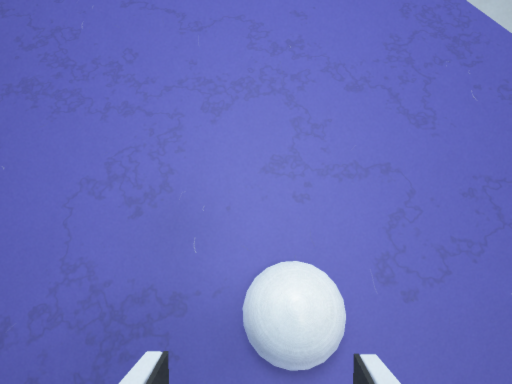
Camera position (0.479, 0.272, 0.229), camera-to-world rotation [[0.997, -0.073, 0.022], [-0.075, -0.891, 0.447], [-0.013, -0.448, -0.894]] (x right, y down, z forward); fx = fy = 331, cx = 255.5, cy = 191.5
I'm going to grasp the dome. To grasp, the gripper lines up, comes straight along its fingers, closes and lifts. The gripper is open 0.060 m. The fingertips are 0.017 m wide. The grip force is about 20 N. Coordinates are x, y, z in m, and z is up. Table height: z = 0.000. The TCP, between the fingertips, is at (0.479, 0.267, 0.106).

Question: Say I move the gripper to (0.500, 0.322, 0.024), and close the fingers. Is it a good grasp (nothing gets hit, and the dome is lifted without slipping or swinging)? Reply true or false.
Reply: false

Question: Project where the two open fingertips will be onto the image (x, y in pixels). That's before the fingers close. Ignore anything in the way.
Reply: (240, 265) and (336, 266)
